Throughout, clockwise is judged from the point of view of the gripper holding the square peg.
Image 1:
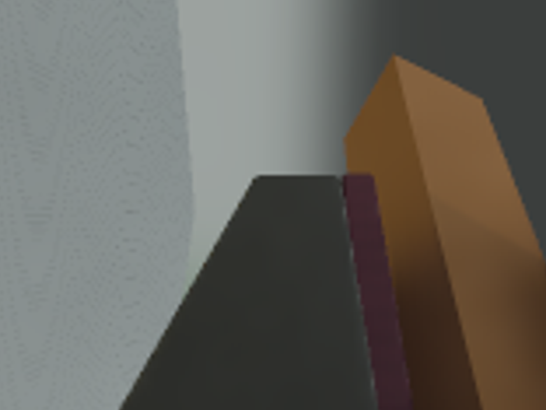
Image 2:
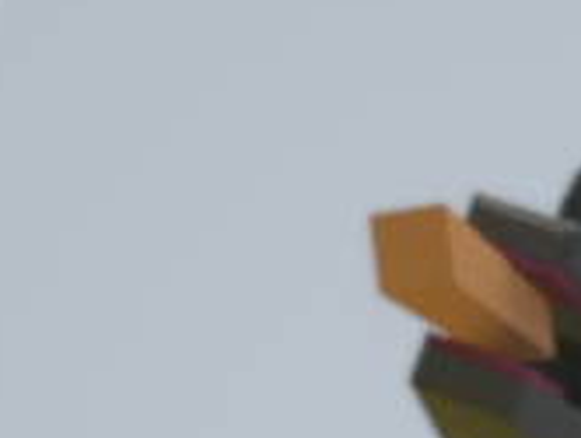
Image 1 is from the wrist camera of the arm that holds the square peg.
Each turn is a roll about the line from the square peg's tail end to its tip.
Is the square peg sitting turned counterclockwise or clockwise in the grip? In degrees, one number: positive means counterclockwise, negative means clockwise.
-28
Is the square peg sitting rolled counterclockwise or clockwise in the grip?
Clockwise
